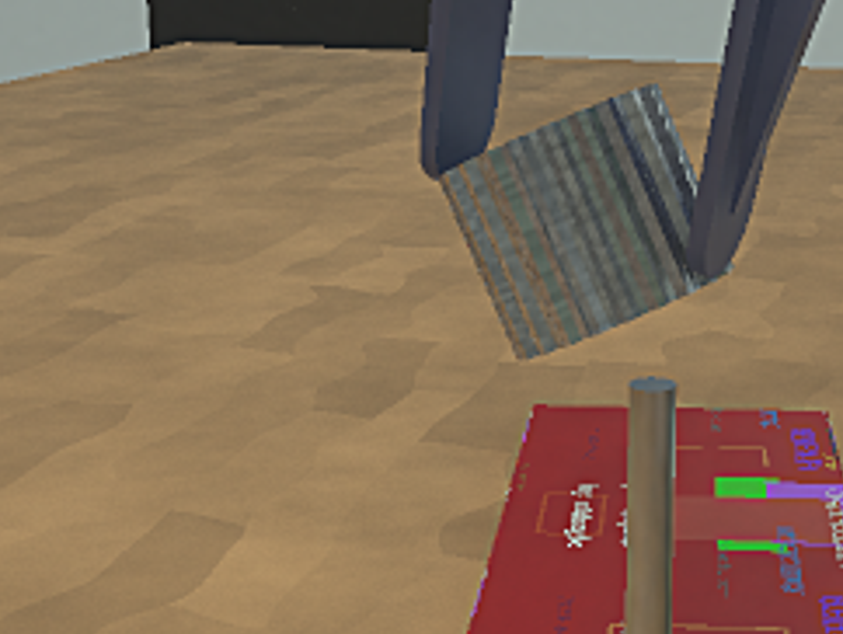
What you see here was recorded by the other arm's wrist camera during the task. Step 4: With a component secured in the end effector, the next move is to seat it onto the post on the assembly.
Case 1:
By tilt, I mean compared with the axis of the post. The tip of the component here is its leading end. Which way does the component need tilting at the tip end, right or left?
Left
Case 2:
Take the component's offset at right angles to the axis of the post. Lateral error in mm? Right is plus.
-3 mm
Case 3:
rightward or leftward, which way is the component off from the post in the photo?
leftward
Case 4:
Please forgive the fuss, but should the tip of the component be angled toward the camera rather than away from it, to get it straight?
No
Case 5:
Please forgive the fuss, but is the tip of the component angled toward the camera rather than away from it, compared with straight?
Yes
